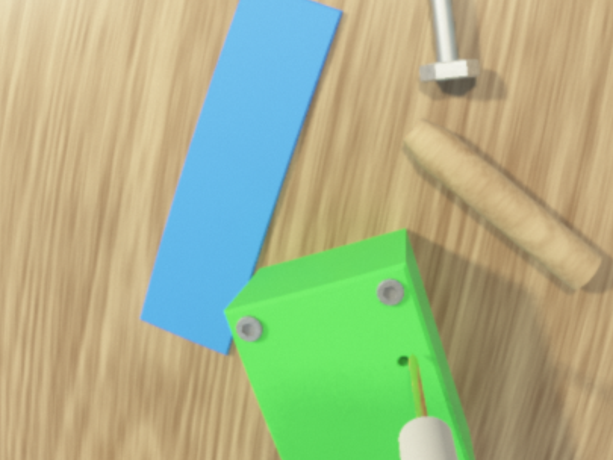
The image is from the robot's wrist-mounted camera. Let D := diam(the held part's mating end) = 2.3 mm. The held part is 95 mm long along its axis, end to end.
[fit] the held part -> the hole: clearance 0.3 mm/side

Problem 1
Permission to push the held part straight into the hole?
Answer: No. Tilt the held part's tail end 3° to the left and 5° toward the viewer, pivoting on its tip. Shift the held part 2 mm to the left and 3 mm away from the viewer. Then slide it straight in.
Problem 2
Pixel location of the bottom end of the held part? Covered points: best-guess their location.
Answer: [412, 354]
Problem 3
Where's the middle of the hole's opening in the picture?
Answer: [404, 362]
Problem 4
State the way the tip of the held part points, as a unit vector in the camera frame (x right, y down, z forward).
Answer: [-0.06, -0.08, 0.99]
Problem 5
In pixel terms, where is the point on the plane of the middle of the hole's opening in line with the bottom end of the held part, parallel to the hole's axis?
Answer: [412, 349]
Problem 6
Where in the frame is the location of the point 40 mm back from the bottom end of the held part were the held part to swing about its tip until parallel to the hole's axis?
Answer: [414, 432]
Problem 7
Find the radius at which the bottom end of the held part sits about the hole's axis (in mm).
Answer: 4 mm
